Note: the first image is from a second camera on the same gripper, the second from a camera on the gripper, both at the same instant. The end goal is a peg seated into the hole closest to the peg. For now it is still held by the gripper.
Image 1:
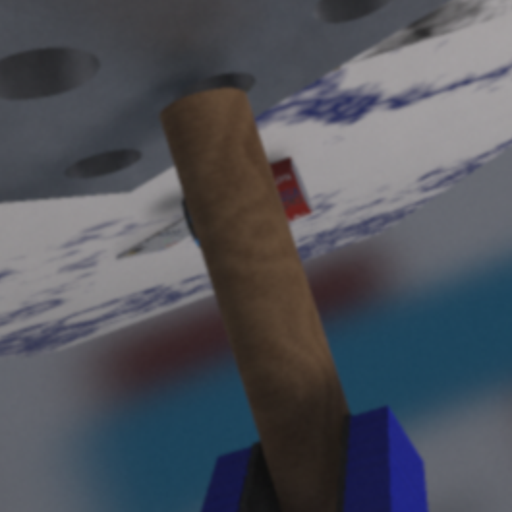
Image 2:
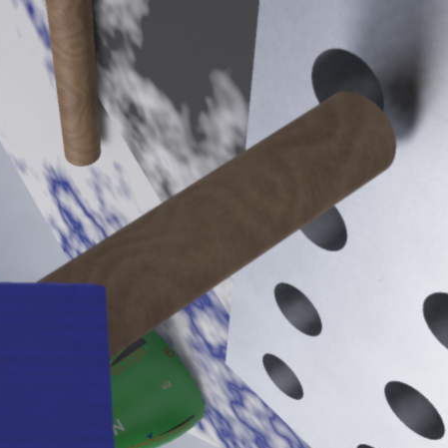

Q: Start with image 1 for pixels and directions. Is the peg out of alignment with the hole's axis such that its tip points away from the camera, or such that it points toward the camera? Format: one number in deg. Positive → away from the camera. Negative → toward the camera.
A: -1.1
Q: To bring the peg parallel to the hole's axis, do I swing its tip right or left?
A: Left
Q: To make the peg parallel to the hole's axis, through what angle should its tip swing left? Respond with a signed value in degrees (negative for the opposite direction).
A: 2.1
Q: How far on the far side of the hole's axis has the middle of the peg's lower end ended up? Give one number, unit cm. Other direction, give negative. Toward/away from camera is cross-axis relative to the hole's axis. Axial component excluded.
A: -0.69
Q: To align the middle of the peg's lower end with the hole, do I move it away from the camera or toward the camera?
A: Away
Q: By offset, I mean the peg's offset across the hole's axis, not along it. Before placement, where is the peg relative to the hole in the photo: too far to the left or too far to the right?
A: It's too far to the left.
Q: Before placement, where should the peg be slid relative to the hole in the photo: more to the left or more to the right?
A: It should be slid more to the right.
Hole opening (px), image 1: (215, 92)
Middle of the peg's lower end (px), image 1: (203, 106)
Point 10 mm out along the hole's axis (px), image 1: (232, 140)
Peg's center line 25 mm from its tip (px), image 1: (246, 238)
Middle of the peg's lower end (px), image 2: (357, 134)
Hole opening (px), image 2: (346, 91)
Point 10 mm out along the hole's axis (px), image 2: (304, 118)
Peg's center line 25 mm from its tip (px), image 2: (248, 205)
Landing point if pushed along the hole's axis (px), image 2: (376, 121)
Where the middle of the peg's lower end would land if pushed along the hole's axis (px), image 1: (195, 83)
